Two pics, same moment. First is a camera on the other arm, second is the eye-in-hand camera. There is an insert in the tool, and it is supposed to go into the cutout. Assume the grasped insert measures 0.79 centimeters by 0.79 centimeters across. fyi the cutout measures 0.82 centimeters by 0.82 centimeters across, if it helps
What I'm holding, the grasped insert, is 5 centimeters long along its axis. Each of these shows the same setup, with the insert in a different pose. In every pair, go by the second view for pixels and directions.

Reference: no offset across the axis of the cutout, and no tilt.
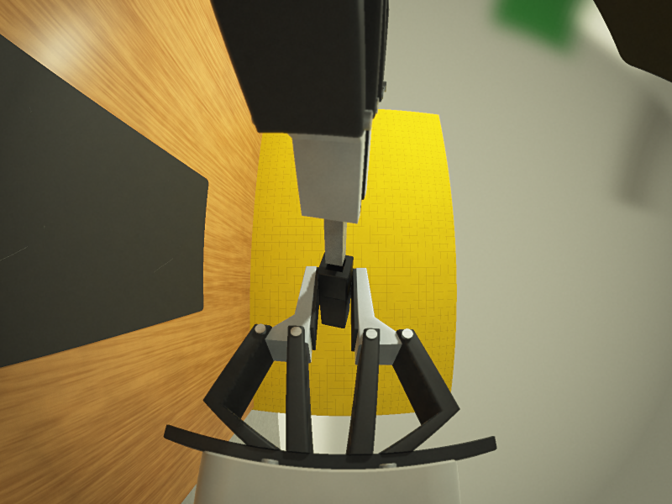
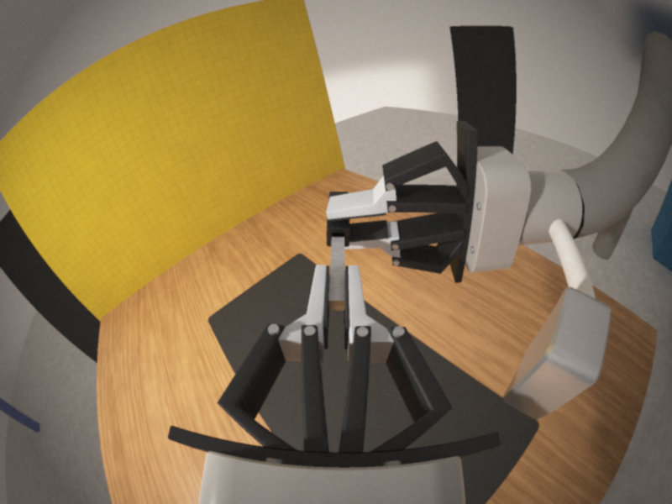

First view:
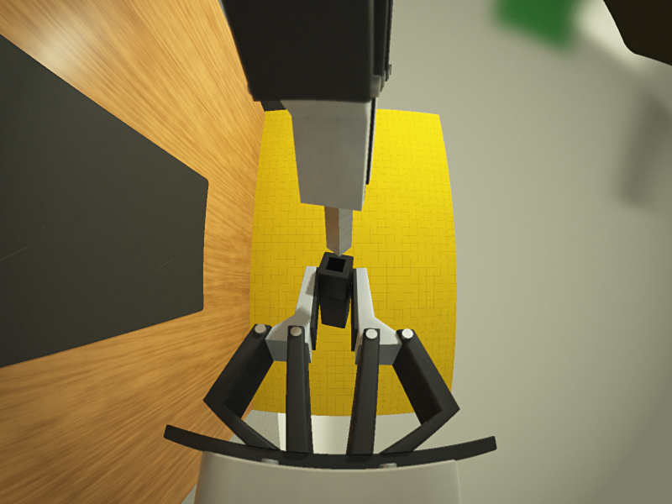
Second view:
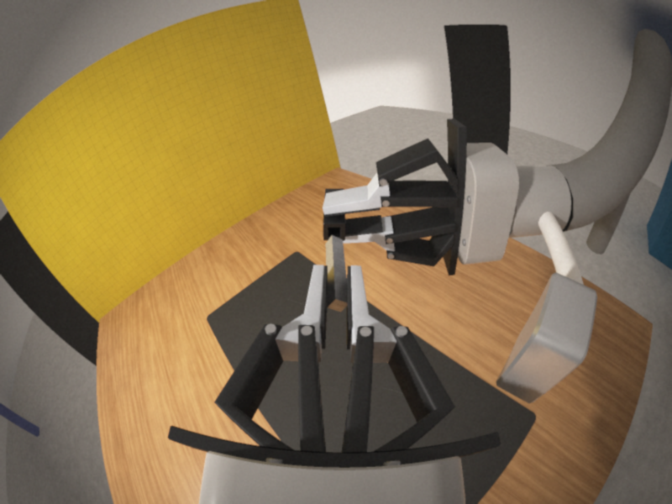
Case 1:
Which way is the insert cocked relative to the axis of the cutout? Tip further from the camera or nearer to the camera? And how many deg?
nearer, 0.2°
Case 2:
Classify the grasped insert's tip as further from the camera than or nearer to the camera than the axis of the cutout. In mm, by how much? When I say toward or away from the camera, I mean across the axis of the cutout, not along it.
nearer, 1.5 mm
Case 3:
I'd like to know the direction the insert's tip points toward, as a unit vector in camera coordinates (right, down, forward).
[-0.05, -0.66, 0.75]
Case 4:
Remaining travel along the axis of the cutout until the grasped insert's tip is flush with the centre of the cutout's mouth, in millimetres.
11.9 mm

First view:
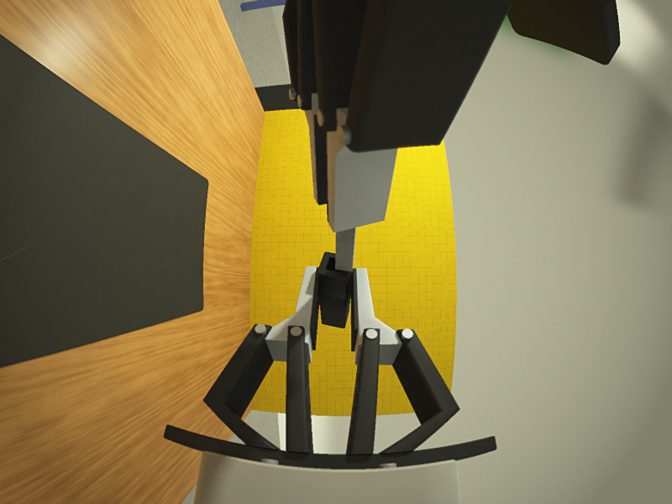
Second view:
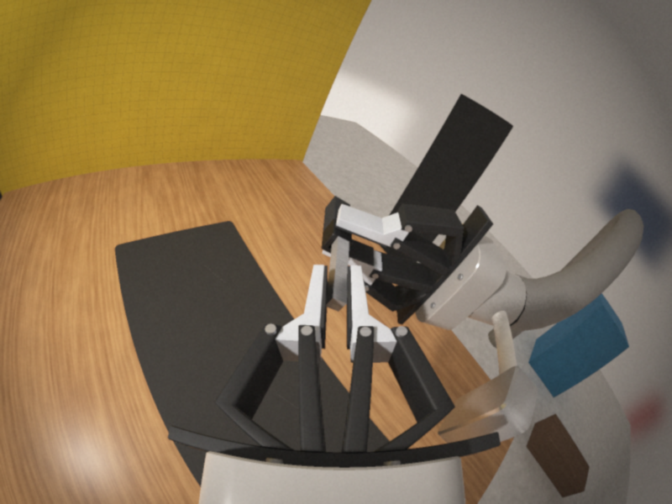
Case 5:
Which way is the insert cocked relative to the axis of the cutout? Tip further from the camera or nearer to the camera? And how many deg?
further, 1.5°
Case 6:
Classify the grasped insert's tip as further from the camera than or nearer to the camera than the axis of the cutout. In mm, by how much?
nearer, 3.8 mm
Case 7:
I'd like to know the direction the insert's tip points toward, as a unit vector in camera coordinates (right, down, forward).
[0.06, -0.64, 0.77]
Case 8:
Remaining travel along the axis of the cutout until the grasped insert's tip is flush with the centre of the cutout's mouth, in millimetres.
0.9 mm
